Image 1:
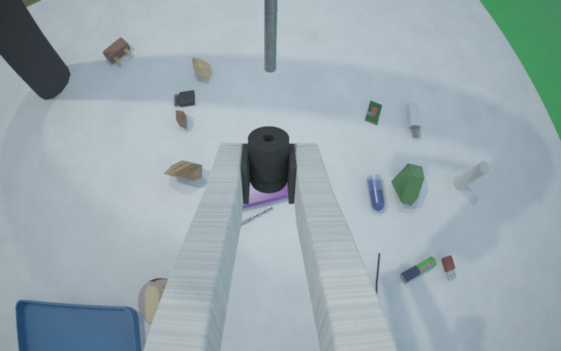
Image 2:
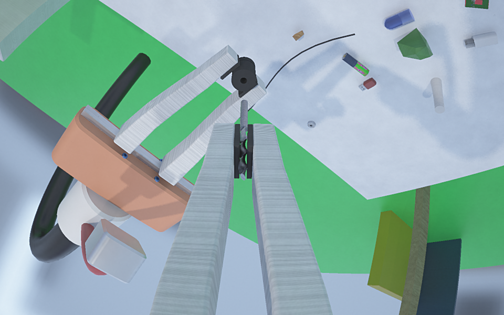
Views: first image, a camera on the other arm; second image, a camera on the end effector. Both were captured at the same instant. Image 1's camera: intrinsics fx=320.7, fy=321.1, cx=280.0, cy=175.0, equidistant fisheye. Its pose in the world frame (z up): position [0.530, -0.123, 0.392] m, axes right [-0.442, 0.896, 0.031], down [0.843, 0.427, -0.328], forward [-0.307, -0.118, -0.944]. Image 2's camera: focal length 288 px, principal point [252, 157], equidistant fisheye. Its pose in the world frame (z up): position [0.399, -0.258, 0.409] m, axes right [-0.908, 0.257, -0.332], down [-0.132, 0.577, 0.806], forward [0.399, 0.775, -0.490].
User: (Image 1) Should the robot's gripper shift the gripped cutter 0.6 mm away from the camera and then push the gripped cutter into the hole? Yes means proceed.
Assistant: No. That move goes the wrong way. Shift the gripped cutter 0.6 mm towards the camera. Then slide it straight in.
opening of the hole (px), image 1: [268, 138]
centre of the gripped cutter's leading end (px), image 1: [270, 70]
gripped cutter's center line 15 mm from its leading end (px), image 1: [270, 28]
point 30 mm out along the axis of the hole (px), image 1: [268, 66]
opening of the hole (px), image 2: [243, 80]
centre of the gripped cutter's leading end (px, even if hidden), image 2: [244, 102]
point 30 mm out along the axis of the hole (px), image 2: [242, 104]
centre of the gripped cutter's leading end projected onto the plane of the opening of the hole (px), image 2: [244, 80]
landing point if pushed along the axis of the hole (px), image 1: [269, 137]
